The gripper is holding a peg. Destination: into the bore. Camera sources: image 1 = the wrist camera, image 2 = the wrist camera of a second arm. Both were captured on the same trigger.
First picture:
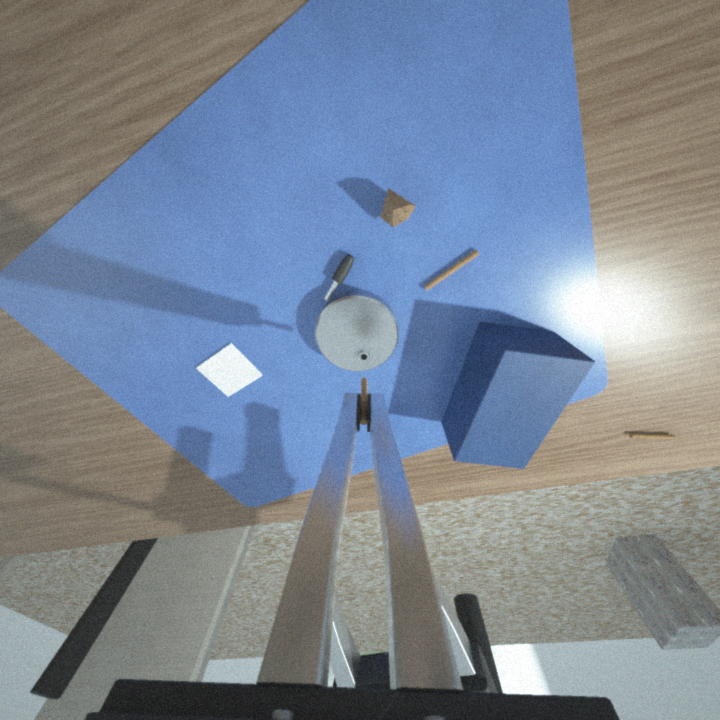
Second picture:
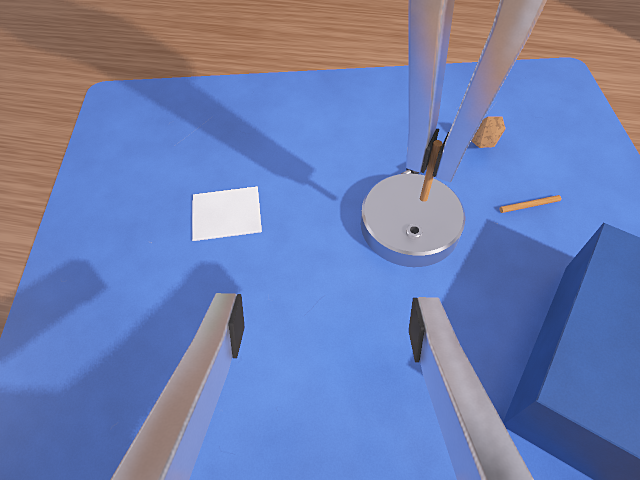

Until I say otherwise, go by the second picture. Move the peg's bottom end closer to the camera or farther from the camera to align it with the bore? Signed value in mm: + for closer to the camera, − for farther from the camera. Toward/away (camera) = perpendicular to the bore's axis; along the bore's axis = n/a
-0.6
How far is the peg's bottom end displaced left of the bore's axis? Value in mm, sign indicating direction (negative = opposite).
-0.6
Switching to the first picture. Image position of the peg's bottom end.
[364, 380]
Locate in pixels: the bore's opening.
[363, 357]
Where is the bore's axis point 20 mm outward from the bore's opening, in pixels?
[363, 370]
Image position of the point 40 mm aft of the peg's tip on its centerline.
[363, 418]
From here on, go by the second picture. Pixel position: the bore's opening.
[414, 230]
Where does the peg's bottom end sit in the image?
[423, 198]
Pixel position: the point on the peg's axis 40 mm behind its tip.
[436, 148]
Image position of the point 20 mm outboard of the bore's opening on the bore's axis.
[419, 210]
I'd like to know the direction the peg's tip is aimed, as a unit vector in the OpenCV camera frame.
[0.02, 0.55, 0.83]
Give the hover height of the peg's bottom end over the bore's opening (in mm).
32.2 mm
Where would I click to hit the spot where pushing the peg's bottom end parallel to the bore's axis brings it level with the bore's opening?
[415, 231]
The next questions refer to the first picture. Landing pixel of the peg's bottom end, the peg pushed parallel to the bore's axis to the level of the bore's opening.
[364, 357]
